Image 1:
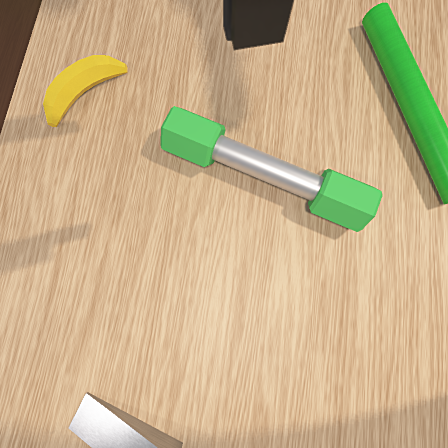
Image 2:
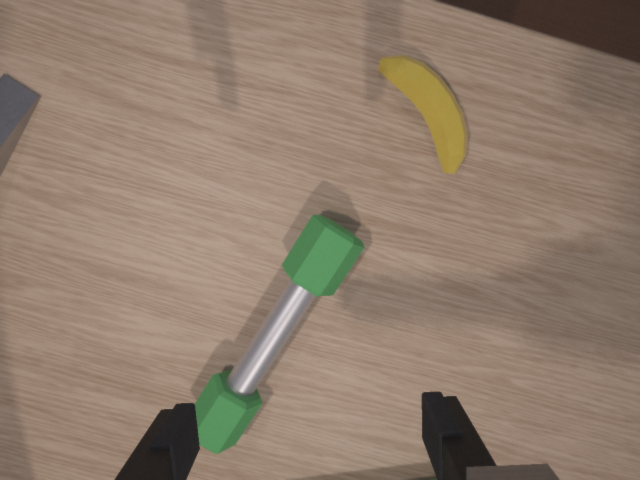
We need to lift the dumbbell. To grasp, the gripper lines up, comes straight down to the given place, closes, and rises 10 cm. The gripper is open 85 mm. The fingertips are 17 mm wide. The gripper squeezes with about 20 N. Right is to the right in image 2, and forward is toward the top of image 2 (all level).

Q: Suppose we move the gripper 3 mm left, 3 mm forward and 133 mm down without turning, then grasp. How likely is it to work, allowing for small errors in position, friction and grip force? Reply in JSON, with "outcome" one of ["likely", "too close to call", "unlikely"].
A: {"outcome": "unlikely"}

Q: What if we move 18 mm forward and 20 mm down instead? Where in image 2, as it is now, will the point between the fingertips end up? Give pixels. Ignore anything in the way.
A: (310, 353)

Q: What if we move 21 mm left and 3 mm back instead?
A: (253, 428)

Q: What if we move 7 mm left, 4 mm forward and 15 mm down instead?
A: (292, 390)

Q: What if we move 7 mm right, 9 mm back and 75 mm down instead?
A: (325, 355)
